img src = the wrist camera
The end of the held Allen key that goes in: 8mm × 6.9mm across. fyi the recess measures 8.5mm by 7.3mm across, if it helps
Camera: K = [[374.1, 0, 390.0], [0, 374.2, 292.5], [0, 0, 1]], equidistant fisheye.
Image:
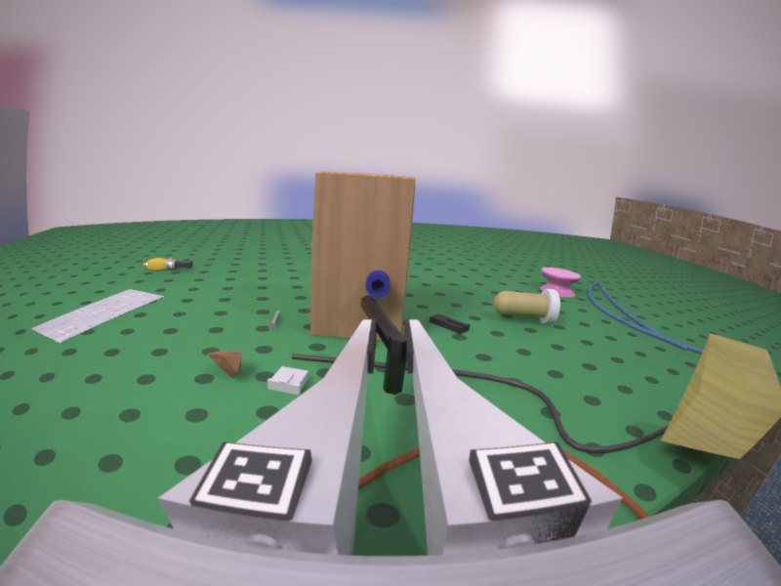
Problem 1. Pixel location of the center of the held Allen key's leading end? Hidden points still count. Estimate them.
(367, 301)
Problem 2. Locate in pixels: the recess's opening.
(377, 286)
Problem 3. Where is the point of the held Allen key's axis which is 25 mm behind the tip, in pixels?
(379, 319)
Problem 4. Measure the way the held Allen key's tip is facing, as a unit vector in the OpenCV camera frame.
[-0.27, -0.30, 0.92]
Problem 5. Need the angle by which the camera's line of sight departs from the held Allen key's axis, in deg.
22.5
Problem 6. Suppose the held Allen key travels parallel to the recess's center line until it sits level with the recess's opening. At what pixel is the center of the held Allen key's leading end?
(369, 287)
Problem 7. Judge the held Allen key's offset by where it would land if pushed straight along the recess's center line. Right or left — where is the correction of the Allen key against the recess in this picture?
Right
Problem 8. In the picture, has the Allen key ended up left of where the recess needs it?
Yes
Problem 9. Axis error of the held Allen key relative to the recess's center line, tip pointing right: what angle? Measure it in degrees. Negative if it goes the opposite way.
-15.8
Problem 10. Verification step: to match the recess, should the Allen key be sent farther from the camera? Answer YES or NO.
NO
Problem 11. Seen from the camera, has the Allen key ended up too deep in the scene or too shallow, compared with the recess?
Too deep
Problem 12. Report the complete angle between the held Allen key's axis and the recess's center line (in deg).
15.9
